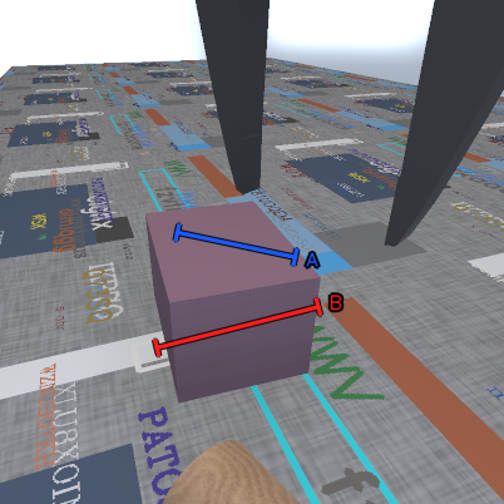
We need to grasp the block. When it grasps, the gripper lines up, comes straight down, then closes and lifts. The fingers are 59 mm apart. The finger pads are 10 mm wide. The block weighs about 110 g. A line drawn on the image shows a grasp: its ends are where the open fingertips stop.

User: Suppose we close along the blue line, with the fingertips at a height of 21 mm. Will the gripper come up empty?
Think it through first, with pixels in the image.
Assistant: Open fingertips: (177, 232) and (295, 257)
Way in: clear.
The fingers overlap it by 21 mm from their tips.
They meet a corner or a slope.
That's too steep for friction to hold.
Answer: Yes
